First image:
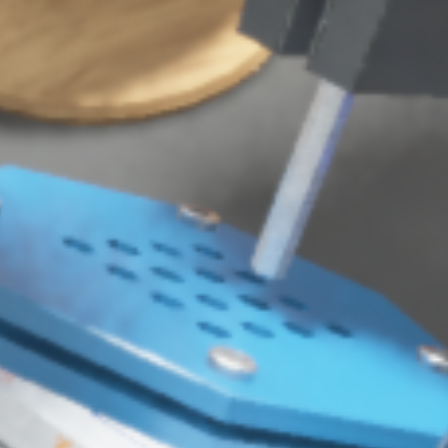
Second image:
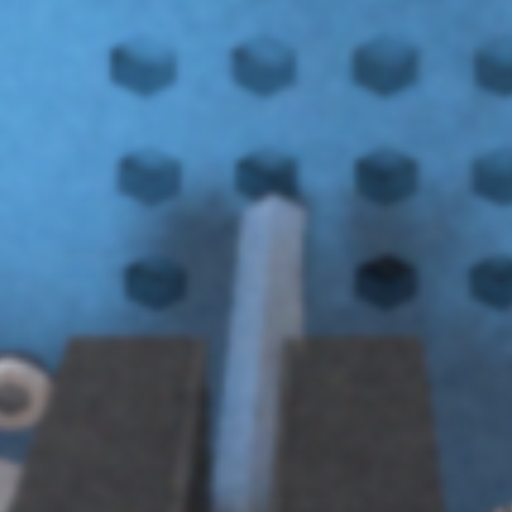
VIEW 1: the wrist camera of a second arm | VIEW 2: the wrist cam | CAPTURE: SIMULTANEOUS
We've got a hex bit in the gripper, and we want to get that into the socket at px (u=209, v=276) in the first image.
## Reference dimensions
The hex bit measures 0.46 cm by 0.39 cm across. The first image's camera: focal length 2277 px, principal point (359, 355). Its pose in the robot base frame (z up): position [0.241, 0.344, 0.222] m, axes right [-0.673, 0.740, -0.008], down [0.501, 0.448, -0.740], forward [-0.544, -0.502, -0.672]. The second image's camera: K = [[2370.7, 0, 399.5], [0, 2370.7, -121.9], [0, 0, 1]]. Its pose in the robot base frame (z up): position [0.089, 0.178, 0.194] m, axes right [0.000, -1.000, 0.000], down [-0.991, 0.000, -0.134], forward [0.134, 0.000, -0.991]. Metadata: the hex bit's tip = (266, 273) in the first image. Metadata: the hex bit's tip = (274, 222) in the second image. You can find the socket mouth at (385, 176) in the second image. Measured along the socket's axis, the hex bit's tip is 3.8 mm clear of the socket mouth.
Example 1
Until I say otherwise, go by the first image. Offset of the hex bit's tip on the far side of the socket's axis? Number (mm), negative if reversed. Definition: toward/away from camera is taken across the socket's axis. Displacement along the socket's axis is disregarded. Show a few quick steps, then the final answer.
The first image: tip at (266, 273), socket at (209, 276)
The second image: tip at (274, 222), socket at (385, 176)
Let g be the gap along the axis, d the offset away from the first image's camera, and s the offset to the right in the first image
s ≈ 6.6 mm
In the first image it looks 2.9 mm out along the axis: 0.97 g + 0.25 d = 2.9
In the second image it looks -7.3 mm across the axis (right is positive): 0.58 d - 0.81 s = -7.3
Solving: g = 3.9 mm, d = -3.4 mm
Final answer: -3.4
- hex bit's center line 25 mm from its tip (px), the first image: (337, 90)
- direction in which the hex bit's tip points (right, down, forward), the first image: [-0.36, 0.89, 0.27]
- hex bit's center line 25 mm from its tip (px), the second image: (253, 471)
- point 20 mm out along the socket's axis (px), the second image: (383, 362)
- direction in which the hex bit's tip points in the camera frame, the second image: [0.00, -0.43, 0.90]
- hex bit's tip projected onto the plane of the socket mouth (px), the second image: (277, 189)
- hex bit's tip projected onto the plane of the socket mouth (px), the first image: (255, 301)

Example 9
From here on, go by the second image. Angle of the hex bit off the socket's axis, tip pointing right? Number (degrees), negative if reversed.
0
